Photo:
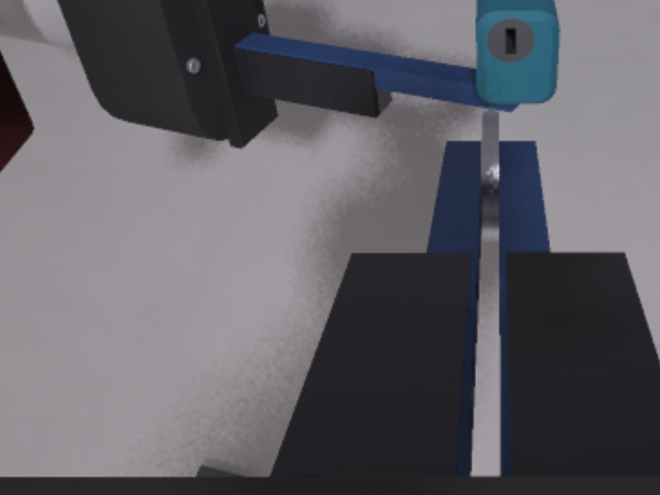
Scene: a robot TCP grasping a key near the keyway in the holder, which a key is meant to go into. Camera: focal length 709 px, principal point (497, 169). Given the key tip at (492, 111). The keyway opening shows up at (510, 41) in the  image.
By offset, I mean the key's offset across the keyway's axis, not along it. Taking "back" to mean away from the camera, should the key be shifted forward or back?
forward
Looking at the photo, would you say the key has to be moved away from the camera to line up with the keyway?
No
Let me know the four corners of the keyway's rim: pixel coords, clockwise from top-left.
(505, 27), (516, 27), (515, 54), (505, 54)
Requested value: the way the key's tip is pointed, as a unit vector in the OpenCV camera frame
[0.00, -0.39, 0.92]
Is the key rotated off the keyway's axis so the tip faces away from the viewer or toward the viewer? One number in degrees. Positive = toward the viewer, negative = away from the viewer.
-13
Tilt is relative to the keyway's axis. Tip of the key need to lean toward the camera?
Yes
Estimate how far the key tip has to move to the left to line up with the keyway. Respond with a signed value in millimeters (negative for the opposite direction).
-6
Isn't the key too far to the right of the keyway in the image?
No
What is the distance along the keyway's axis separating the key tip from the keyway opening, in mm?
21 mm
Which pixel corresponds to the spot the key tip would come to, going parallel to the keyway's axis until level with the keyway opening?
(491, 72)
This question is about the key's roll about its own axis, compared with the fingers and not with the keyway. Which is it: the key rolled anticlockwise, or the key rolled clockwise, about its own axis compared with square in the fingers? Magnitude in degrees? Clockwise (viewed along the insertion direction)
0°
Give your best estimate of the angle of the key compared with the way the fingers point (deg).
1°
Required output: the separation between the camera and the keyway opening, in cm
19.9 cm
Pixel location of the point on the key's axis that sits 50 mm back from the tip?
(490, 193)
